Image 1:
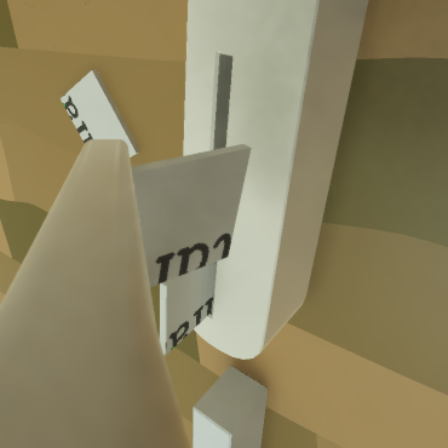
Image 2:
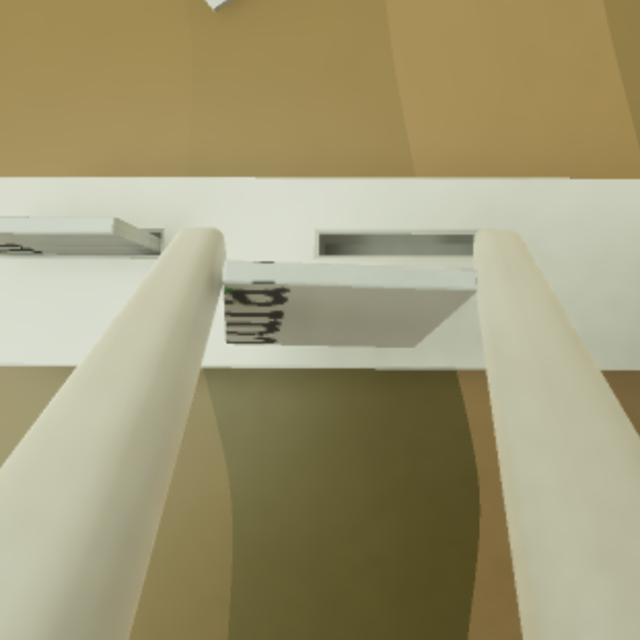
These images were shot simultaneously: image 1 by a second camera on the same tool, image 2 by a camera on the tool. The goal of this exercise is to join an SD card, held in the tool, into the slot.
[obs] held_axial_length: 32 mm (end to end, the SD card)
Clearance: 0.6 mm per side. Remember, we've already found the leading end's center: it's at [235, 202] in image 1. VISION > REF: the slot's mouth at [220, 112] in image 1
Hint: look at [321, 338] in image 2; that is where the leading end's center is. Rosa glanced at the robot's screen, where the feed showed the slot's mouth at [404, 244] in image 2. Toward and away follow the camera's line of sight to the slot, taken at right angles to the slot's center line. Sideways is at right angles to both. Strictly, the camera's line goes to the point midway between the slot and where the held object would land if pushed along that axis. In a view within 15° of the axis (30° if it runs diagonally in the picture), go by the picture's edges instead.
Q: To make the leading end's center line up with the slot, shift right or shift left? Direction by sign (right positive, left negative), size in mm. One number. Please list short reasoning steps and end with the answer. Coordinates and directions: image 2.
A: Leading end at [321, 338], slot at [404, 244]
Gap along the axis ≈ 13.6 mm
Pushed straight in, it lands at [328, 339]
Its miss has a component of 75.2 px left
Scale that way ≈ 6.86 px/mm
Offset = 75.2 / 6.86 = 11.0 mm
Answer: 11.0
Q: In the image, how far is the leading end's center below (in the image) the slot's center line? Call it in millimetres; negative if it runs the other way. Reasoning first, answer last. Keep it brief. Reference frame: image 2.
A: Leading end at [321, 338], slot at [404, 244]
Gap along the axis ≈ 13.6 mm
Pushed straight in, it lands at [328, 339]
Its miss has a component of 94.4 px toward the bottom of the picture
Scale that way ≈ 6.91 px/mm
Offset = 94.4 / 6.91 = 13.7 mm
Answer: 13.7
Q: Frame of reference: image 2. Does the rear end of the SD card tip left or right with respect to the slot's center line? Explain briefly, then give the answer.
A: Leading end at [321, 338]
30 mm back along its center line: [351, 280]
If it were straight, that would be at [296, 334]
The difference has a component of 53.7 px right
At about 10.58 px/mm, that's 53.7 / 10.58 = 5.1 mm
Its rear end leans asin(5.1 / 30) = 10° that way, so its leading end points left
Answer: right
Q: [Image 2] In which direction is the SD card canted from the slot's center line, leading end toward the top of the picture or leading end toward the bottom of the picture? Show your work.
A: Leading end at [321, 338]
30 mm back along its center line: [351, 280]
If it were straight, that would be at [296, 334]
The difference has a component of 54.7 px toward the top of the picture
At about 10.71 px/mm, that's 54.7 / 10.71 = 5.1 mm
Its rear end leans asin(5.1 / 30) = 10° that way, so its leading end points toward the bottom of the picture
Answer: down
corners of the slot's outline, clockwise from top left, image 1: [217, 54], [231, 56], [223, 165], [211, 160]
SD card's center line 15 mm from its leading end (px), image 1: [179, 219]
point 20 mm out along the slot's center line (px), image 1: [161, 144]
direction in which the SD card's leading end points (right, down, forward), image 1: [0.80, -0.18, 0.57]
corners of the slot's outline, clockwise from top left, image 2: [318, 233], [489, 233], [490, 256], [318, 255]
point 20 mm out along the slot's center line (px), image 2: [407, 225]
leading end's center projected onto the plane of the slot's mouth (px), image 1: [271, 175]
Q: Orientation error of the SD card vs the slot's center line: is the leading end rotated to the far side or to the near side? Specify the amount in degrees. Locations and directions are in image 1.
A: 0 deg
